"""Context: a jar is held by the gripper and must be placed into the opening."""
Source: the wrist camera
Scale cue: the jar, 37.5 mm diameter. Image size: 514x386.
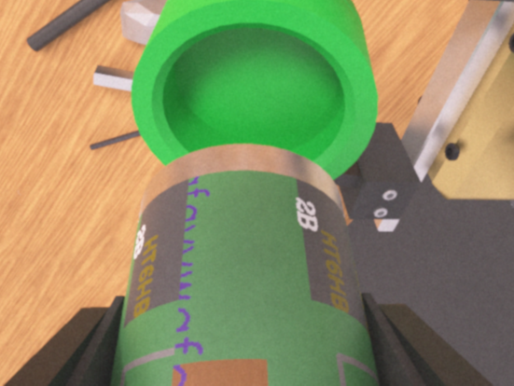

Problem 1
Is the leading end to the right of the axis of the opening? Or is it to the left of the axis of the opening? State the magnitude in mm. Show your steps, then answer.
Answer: Leading end at (241, 206), opening at (251, 117)
Gap along the axis ≈ 21.3 mm
Pushed straight in, it lands at (249, 136)
Its miss has a component of 0.4 px to the left
Scale that way ≈ 4.52 px/mm
Offset = 0.4 / 4.52 = 0.1 mm
=> 0.1 mm left

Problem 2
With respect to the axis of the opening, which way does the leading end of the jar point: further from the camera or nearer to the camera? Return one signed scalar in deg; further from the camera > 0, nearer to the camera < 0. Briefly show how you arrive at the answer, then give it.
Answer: Leading end at (241, 206)
30 mm back along its center line: (243, 365)
If it were straight, that would be at (223, 359)
The difference has a component of 4.9 px further from the camera
At about 2.97 px/mm, that's 4.9 / 2.97 = 1.6 mm
Its tail end leans asin(1.6 / 30) = 3° that way, so its leading end points nearer to the camera
=> -3

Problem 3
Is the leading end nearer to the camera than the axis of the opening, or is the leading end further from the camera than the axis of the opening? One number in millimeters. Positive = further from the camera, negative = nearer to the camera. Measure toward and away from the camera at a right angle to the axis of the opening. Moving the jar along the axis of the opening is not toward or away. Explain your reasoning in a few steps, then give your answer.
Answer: Leading end at (241, 206), opening at (251, 117)
Gap along the axis ≈ 21.3 mm
Pushed straight in, it lands at (249, 136)
Its miss has a component of 18.8 px further from the camera
Scale that way ≈ 3.54 px/mm
Offset = 18.8 / 3.54 = 5.3 mm
=> 5.3
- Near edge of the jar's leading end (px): (248, 144)
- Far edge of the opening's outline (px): (244, 181)
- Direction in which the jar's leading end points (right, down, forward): [0.00, -0.73, 0.68]
